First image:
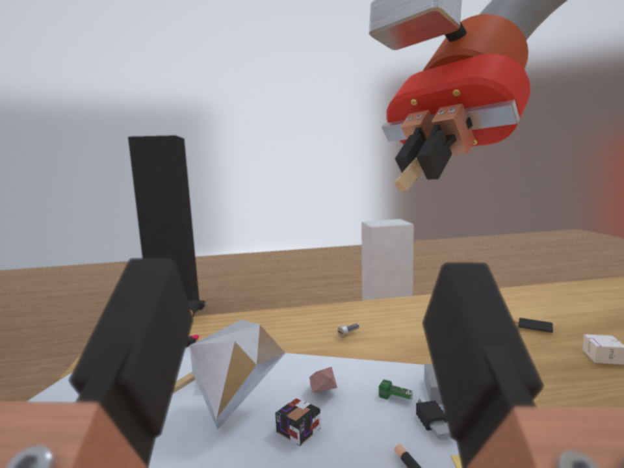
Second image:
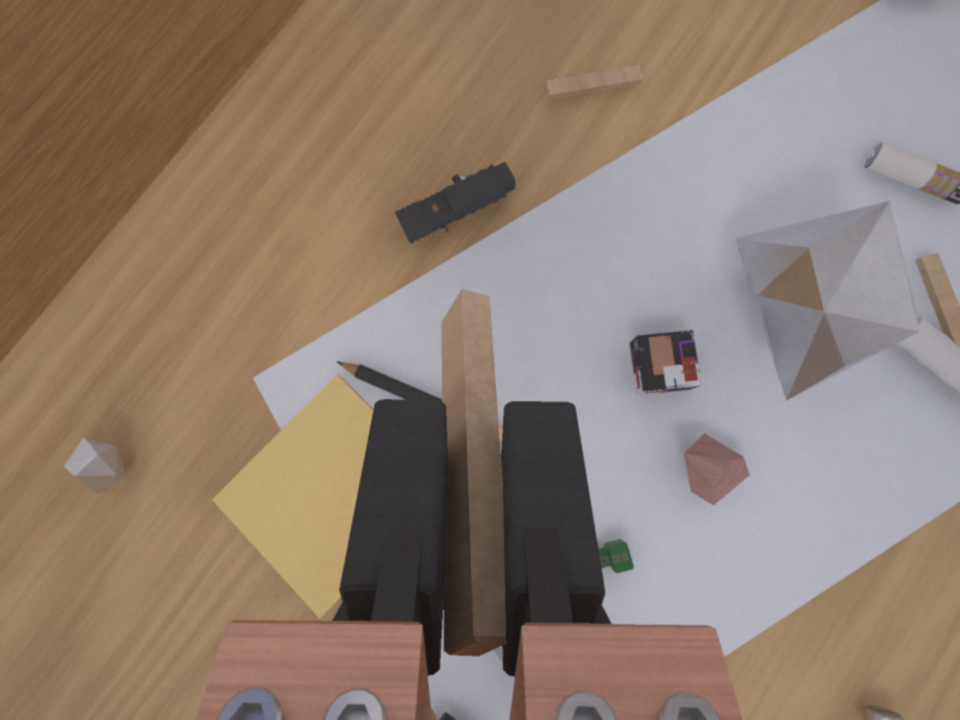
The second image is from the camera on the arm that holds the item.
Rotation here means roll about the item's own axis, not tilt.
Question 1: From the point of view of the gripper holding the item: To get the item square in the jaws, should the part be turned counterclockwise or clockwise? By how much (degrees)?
23° counterclockwise
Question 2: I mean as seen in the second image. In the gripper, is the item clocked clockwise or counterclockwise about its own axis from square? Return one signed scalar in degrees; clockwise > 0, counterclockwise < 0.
23
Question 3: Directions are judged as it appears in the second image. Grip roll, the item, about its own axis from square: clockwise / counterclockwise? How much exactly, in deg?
23° clockwise
